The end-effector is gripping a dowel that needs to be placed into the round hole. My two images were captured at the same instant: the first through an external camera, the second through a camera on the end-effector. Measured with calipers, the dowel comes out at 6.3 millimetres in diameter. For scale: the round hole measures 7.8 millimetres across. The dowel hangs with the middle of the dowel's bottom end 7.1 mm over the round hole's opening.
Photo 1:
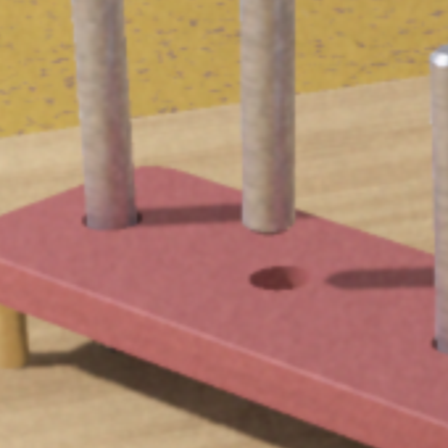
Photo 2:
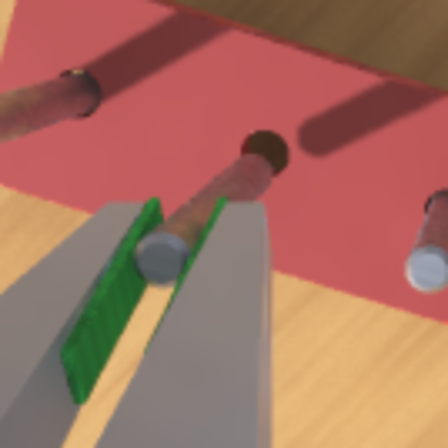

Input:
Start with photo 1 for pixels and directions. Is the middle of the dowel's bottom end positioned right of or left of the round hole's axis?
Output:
left

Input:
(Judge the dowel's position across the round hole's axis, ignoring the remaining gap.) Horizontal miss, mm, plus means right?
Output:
-1.1 mm

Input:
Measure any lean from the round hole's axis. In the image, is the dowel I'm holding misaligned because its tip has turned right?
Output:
No

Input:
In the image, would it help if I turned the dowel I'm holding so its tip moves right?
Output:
Yes
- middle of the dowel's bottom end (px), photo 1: (269, 227)
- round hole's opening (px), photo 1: (280, 278)
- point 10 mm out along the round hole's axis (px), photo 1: (277, 200)
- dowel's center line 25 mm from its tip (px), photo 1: (267, 29)
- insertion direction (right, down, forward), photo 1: [0.04, 0.89, 0.45]
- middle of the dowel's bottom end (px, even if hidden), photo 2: (252, 173)
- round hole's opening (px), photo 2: (264, 154)
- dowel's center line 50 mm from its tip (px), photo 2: (166, 256)
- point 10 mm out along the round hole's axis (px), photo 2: (250, 165)
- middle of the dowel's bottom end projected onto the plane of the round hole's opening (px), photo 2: (263, 164)
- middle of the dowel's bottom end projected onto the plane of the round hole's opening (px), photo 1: (271, 282)
